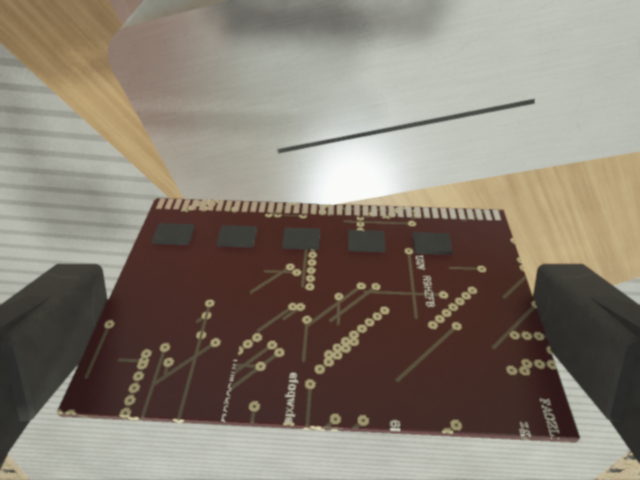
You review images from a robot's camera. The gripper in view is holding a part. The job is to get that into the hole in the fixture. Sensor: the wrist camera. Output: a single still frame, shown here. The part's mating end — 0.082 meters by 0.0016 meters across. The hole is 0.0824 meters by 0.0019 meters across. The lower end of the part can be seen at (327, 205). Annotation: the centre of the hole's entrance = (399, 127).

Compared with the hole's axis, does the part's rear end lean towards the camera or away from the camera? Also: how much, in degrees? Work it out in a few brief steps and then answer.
If it were straight, the part would be seen about 40° from end-on
It's seen about 40° from end-on
Its rear end leans 40 - 40 = 0°
Answer: 0°
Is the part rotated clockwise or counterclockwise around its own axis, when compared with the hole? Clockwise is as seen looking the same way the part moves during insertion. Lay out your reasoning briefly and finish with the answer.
Across its leading end, its midline runs from (163, 200) to (494, 211)
Matched to the hole, that would run from (176, 228) to (500, 179)
So it's rolled about 14° clockwise
Answer: clockwise
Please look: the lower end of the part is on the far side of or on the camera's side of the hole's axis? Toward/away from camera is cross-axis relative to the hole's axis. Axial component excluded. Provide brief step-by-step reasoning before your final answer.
Leading end at (327, 205), hole at (399, 127)
Gap along the axis ≈ 49.3 mm
Pushed straight in, it lands at (329, 103)
Its miss has a component of 31.8 px towards the camera
Scale that way ≈ 2.84 px/mm
Offset = 31.8 / 2.84 = 11.2 mm
Answer: camera's side
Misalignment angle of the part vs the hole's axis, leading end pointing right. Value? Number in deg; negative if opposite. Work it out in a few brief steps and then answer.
Leading end at (327, 205)
50 mm back along its center line: (314, 404)
If it were straight, that would be at (322, 404)
The difference has a component of 7.7 px left
At about 6.1 px/mm, that's 7.7 / 6.1 = 1.3 mm
Its rear end leans asin(1.3 / 50) = 1° that way, so its leading end points right
Answer: +1
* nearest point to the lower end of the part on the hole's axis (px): (418, 232)
